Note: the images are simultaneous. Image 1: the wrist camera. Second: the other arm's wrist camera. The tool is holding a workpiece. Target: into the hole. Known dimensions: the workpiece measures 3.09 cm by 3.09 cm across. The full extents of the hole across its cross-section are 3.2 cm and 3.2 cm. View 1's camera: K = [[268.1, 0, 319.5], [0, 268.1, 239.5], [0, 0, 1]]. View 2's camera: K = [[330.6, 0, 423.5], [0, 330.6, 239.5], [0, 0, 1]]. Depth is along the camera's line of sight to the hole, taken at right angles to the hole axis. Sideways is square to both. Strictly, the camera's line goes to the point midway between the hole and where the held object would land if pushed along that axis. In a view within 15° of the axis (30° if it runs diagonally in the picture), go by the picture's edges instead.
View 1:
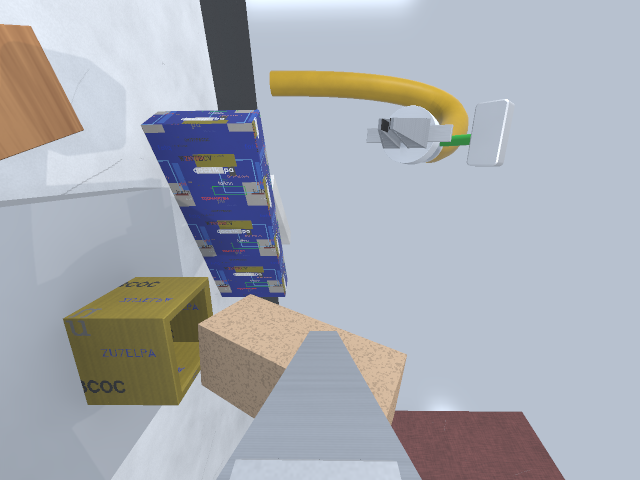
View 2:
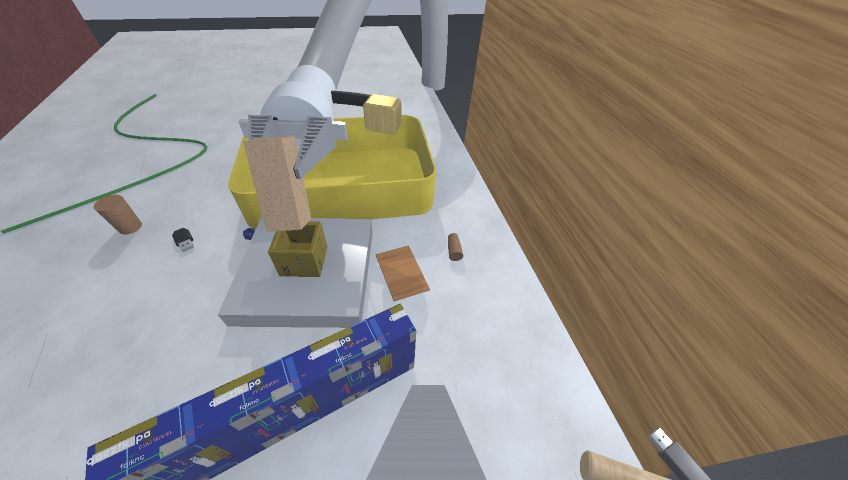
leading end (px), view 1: (227,336)
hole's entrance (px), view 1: (195,333)
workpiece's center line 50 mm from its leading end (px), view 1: (321,382)
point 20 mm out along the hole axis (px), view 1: (237,333)
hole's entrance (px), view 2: (295,235)
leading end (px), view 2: (289,225)
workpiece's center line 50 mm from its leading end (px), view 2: (277,170)
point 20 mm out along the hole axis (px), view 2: (290,221)
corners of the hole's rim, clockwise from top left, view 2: (282,223), (315,224), (308,249), (273,248)
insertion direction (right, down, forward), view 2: [-0.05, 0.66, 0.75]
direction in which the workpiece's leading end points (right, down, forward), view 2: [0.07, 0.93, 0.37]
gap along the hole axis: 15 mm
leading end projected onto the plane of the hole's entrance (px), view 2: (293,236)
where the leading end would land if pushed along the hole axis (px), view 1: (196,336)
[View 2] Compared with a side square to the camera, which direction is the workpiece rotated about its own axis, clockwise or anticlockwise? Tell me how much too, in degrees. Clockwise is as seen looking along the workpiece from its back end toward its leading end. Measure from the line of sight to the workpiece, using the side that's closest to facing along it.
clockwise, 23°
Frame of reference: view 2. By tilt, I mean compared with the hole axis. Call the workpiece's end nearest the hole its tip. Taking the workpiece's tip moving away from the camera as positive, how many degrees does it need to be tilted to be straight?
27°
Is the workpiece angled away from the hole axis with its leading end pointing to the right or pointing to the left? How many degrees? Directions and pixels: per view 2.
left, 7°
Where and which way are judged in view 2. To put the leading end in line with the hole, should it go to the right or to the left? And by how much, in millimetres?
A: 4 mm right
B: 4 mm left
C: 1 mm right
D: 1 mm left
C
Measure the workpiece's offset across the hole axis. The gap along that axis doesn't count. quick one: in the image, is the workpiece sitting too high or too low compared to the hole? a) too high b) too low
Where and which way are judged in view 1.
b
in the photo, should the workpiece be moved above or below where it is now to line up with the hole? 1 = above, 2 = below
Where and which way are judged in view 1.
1
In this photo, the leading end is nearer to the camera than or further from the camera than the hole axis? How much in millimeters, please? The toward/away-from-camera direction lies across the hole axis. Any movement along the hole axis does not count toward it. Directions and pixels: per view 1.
further, 1 mm
